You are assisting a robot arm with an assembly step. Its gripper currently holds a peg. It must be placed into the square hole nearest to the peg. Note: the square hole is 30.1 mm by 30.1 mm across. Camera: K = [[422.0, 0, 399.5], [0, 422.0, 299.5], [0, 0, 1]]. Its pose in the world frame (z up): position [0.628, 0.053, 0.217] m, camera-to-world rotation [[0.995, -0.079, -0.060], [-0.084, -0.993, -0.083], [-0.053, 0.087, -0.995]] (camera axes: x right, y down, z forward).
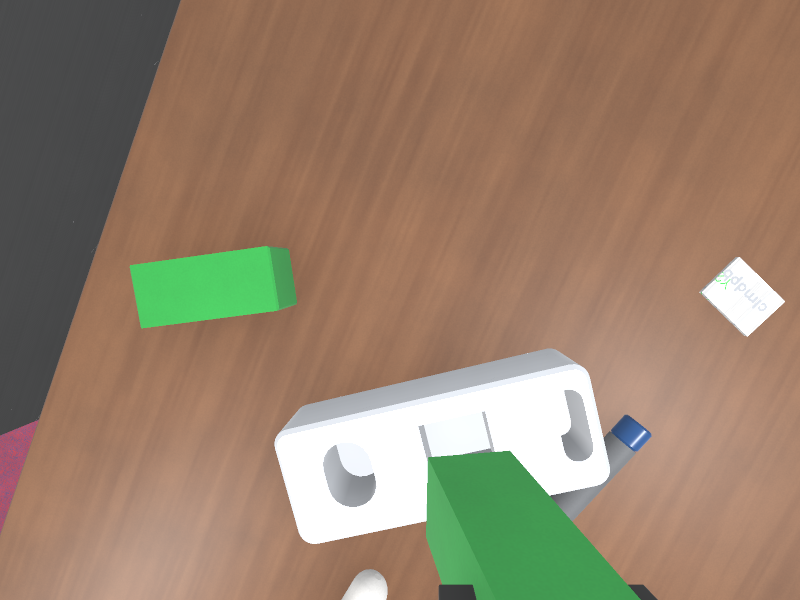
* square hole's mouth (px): (459, 450)
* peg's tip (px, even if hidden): (467, 492)
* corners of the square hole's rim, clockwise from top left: (418, 426), (485, 411), (500, 475), (434, 489)
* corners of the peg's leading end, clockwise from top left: (429, 458), (506, 452), (502, 523), (427, 532)
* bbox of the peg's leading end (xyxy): [427, 452, 506, 532]
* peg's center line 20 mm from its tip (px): (489, 530)
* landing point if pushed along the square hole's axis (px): (457, 444)
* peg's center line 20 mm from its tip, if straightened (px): (474, 527)
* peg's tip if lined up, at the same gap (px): (469, 499)

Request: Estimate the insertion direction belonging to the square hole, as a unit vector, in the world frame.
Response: [0.00, 0.00, -1.00]

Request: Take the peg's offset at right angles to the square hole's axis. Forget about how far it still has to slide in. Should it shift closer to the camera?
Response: No

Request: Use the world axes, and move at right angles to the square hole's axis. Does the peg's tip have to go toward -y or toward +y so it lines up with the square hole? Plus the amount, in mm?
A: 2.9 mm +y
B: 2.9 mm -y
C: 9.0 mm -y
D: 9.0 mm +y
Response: B

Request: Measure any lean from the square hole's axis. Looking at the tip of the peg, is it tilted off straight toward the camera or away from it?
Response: Toward

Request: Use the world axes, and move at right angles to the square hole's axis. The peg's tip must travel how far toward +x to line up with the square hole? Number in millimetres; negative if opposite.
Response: 0.5

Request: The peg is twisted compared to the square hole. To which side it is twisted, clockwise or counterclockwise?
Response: Clockwise

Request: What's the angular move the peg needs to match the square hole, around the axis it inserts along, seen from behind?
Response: 15 degrees counterclockwise

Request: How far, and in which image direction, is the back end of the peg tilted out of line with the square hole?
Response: 12° to the right

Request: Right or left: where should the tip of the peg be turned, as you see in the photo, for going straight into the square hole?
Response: right
